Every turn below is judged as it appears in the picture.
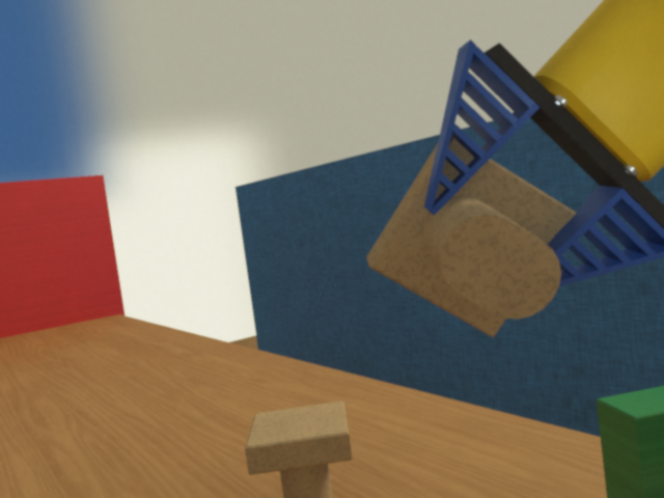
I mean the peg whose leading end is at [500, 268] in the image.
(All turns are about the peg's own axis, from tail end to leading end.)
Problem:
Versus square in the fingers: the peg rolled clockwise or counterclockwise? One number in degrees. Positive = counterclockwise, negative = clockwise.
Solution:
11.4
